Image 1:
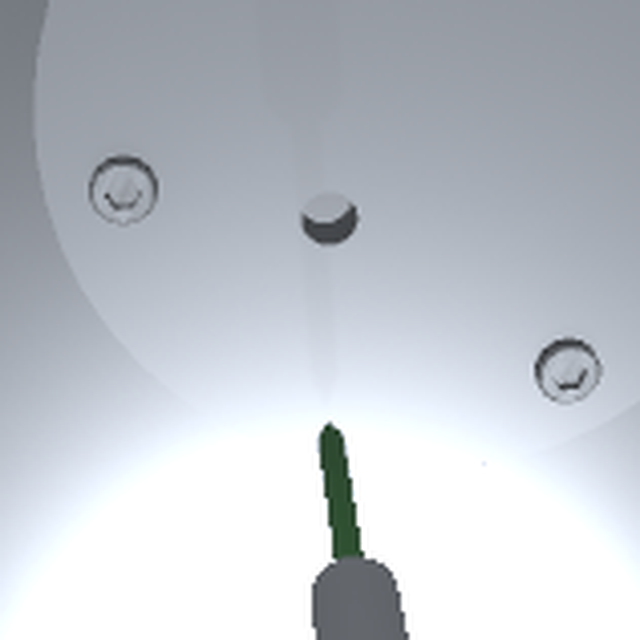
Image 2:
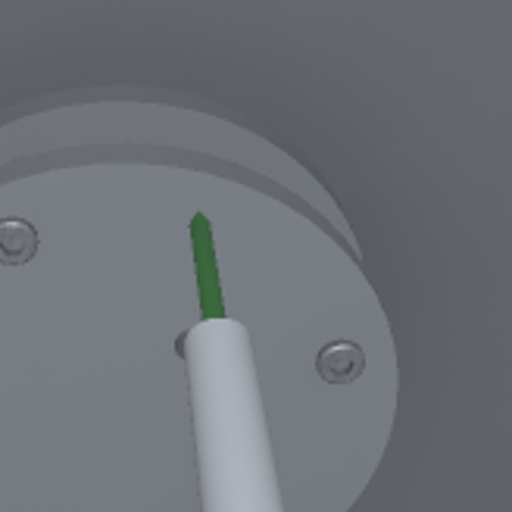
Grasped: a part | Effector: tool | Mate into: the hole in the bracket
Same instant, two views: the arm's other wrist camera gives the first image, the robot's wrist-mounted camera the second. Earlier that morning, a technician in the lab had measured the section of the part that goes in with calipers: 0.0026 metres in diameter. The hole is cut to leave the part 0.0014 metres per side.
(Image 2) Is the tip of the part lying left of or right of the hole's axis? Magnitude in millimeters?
Right, 2.7 mm
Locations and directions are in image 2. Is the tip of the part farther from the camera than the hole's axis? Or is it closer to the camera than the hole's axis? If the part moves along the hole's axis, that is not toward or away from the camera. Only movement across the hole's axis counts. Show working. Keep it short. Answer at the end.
Image 2: tip at [198, 212], hole at [194, 345]
Image 1: tip at [328, 423], hole at [329, 218]
Let g be the gap along the axis, d the offset away from image 2's camera, and s the offset to the right in image 2
s ≈ 2.7 mm
In image 2 it looks -17.4 mm out along the axis: 0.51 g + 0.86 d - 0.01 s = -17.4
In image 1 it looks 20.4 mm out along the axis: 0.31 g - 0.95 d - 0.07 s = 20.4
Solving: g = 1.6 mm, d = -21.2 mm
Answer: Closer
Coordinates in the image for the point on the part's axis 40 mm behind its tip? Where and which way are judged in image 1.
[359, 624]
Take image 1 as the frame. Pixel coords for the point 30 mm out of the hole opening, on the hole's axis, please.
[352, 330]
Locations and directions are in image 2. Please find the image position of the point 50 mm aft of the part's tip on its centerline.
[229, 421]
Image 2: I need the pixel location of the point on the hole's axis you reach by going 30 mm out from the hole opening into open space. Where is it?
[209, 469]
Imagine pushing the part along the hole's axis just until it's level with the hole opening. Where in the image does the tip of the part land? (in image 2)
[197, 207]
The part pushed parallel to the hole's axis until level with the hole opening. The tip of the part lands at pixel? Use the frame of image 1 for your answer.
[327, 417]
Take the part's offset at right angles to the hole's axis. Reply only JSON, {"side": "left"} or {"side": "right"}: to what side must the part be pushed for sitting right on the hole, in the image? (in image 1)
{"side": "right"}
